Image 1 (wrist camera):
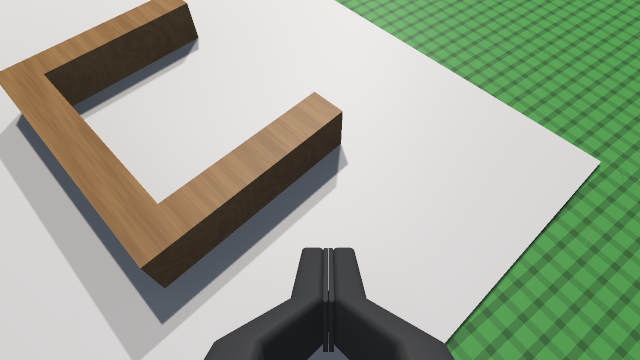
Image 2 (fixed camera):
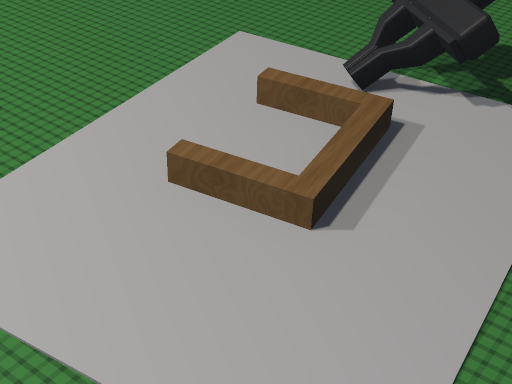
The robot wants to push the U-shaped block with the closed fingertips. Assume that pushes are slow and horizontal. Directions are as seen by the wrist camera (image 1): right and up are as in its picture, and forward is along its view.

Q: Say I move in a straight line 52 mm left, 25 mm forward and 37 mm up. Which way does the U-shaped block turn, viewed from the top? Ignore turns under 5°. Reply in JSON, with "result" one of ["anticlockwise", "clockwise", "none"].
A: {"result": "none"}

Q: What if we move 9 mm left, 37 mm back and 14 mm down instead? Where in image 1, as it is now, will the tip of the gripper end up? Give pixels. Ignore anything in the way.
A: [300, 345]

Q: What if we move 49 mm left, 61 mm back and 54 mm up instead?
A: [125, 105]

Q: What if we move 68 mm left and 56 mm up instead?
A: [159, 131]
